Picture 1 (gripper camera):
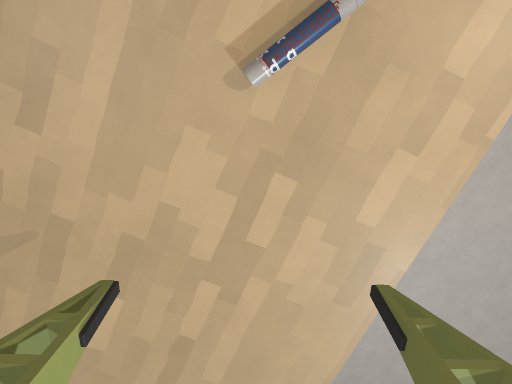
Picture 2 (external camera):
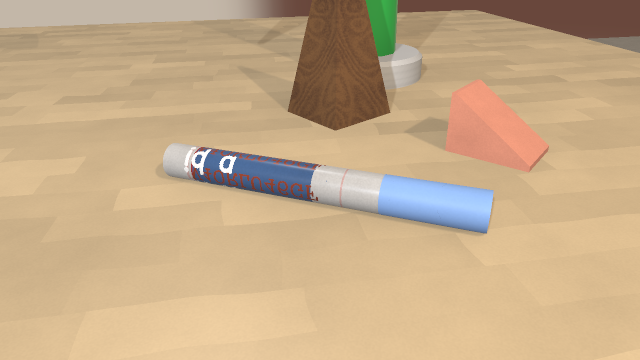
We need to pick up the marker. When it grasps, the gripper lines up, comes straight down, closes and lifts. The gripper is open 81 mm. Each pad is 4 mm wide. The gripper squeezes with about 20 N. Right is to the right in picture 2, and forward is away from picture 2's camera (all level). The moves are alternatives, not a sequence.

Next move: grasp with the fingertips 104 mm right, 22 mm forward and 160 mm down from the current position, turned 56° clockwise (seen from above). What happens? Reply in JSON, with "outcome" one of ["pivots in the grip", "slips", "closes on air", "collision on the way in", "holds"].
{"outcome": "holds"}

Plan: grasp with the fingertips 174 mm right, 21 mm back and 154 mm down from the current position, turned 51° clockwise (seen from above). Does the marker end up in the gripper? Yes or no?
No

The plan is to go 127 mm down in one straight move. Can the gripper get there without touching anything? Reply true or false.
true

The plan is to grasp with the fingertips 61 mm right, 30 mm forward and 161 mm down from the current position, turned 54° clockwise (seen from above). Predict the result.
It's held firmly, and lifts cleanly.

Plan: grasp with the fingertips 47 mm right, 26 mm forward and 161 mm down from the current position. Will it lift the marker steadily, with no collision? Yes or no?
No

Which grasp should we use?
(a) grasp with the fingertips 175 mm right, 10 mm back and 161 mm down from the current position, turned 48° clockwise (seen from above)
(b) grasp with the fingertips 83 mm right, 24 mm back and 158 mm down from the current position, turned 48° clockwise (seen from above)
(a)

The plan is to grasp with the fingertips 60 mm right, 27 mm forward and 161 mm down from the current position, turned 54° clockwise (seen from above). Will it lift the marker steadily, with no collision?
Yes

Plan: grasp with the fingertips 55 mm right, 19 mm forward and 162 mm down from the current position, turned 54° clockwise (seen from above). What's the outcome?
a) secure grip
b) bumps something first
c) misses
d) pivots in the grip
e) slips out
a

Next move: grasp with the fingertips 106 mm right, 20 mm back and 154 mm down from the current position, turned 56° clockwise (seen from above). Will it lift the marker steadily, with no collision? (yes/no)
no

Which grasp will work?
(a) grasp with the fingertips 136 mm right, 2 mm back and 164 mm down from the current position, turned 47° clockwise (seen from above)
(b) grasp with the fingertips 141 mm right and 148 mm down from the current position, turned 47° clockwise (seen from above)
(a)
